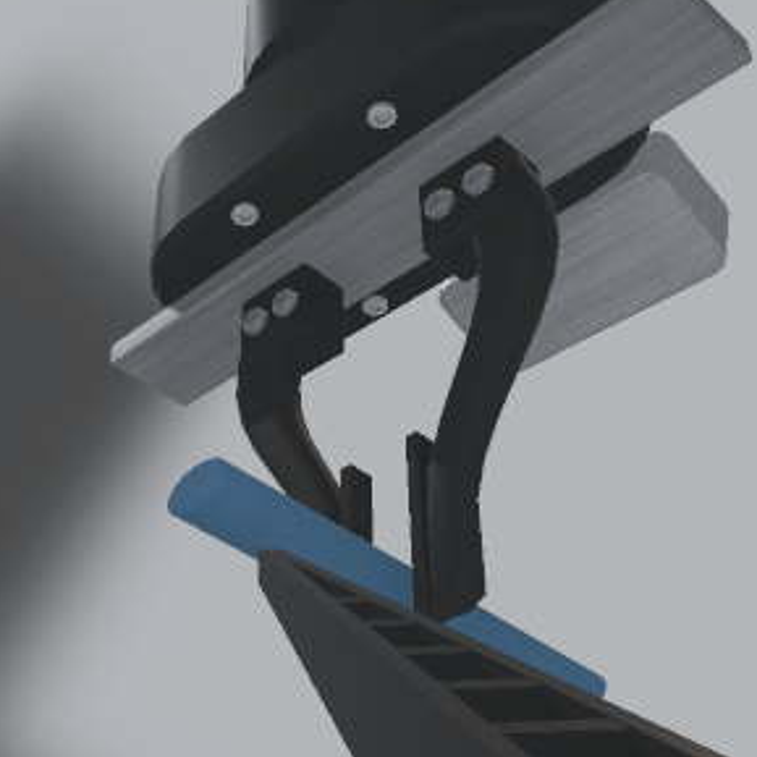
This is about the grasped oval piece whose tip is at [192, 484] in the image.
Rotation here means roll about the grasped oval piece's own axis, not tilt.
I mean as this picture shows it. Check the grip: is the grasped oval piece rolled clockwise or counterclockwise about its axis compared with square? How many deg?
13° counterclockwise
